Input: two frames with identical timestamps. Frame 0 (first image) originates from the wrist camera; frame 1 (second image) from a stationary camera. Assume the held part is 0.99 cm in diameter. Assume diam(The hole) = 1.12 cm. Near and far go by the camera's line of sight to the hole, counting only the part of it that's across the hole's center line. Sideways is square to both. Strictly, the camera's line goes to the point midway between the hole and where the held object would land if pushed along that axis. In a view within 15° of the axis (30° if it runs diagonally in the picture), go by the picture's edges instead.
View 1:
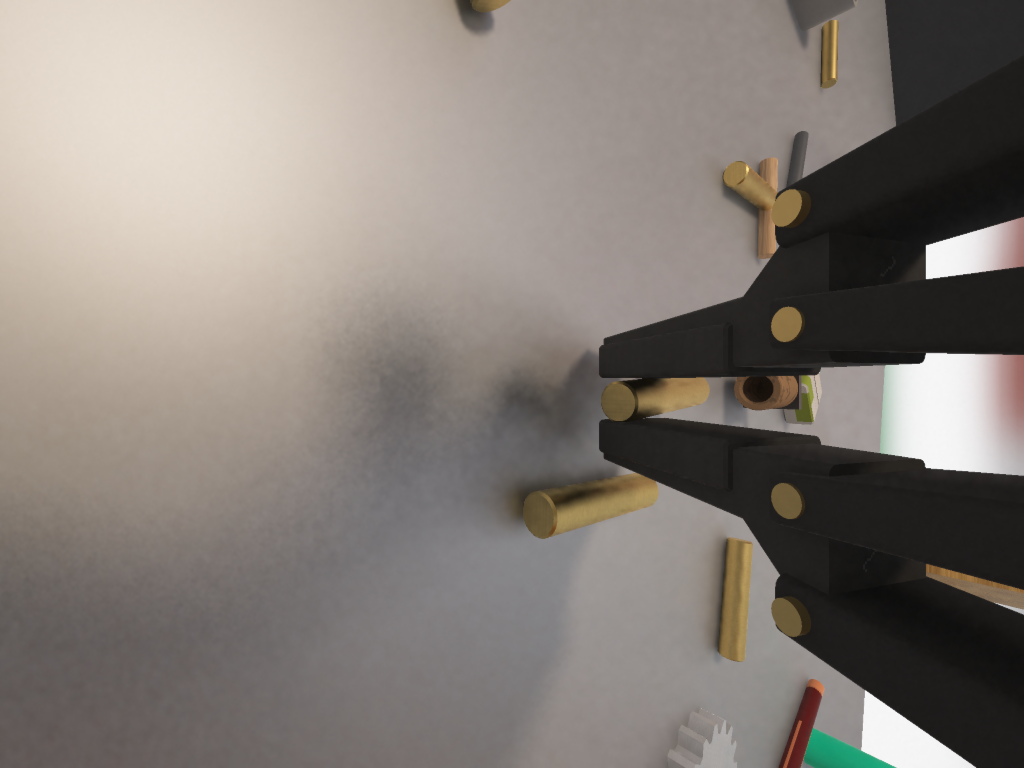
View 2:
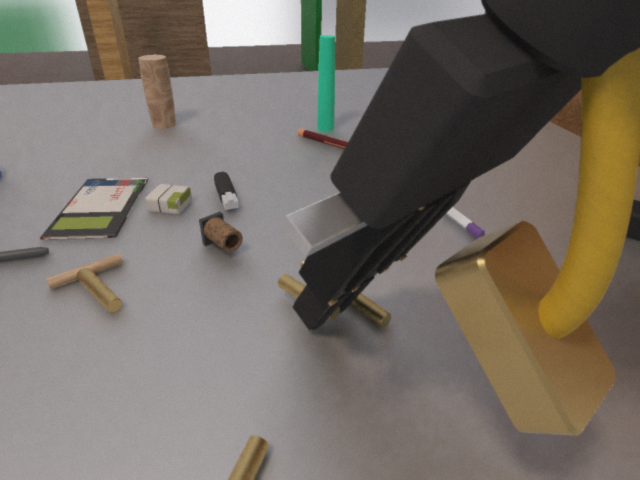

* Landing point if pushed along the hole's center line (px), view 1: (752, 388)

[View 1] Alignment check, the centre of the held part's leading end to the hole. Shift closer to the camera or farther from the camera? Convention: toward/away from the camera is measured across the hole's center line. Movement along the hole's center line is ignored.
Closer

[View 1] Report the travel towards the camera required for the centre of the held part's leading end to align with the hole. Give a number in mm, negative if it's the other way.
1.7
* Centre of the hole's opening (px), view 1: (756, 388)
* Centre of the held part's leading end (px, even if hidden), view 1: (693, 389)
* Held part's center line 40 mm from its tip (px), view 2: (328, 308)
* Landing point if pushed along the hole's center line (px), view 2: (233, 243)
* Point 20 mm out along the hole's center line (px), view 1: (739, 389)
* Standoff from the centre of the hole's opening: 56.8 mm
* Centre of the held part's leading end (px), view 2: (282, 280)

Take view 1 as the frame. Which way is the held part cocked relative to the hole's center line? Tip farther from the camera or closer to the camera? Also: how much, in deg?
Farther, 1.3°
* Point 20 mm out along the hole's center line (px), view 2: (249, 253)
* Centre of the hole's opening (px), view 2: (233, 241)
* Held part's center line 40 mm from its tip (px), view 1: (629, 400)
